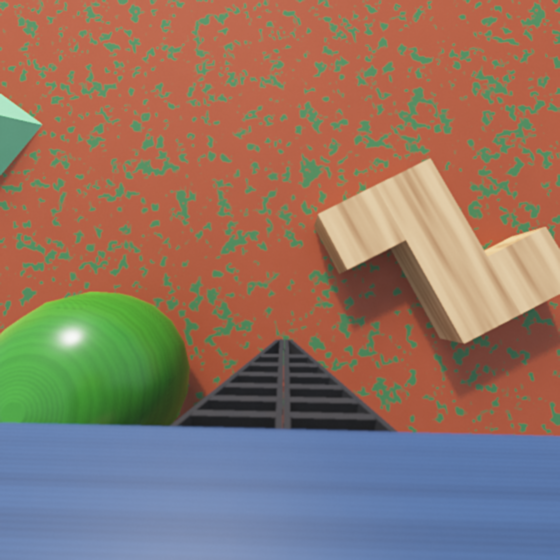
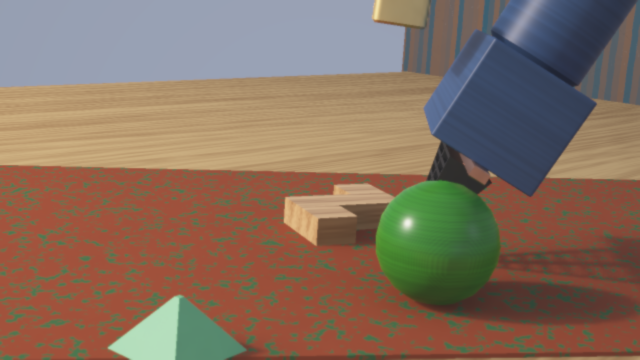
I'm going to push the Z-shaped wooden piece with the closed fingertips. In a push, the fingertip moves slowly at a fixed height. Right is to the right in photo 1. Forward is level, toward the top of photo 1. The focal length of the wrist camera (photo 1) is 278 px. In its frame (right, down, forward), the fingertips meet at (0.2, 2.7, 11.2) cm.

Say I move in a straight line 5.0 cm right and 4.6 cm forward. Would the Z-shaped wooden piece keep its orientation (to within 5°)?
No

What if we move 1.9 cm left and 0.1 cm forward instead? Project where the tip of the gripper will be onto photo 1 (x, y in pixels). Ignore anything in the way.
(237, 342)

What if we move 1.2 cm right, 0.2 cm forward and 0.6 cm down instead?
(312, 337)
